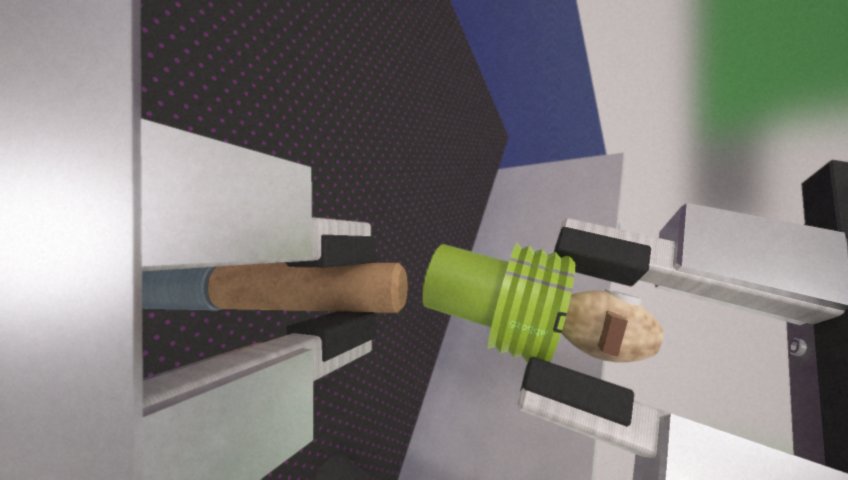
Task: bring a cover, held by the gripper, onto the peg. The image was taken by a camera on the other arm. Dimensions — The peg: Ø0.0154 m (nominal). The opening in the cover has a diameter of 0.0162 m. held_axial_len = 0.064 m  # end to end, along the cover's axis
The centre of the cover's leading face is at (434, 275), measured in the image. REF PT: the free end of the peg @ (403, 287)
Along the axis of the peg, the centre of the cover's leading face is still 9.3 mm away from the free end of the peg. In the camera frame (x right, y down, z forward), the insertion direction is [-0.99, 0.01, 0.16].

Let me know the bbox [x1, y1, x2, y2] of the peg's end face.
[398, 268, 407, 307]
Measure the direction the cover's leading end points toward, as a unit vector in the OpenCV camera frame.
[-0.93, -0.25, 0.28]
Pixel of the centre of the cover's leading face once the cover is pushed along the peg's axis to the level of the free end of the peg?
(405, 275)
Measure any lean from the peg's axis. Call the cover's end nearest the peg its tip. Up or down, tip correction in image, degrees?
Down 16°
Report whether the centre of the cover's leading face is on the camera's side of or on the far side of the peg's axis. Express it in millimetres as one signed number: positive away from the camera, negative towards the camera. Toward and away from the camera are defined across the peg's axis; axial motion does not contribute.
4
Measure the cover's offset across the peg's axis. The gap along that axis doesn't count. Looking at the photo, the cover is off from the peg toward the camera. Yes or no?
No
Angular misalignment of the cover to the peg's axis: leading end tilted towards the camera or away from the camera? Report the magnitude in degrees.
away, 6°
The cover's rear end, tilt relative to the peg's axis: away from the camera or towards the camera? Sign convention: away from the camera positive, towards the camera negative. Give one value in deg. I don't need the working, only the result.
-6
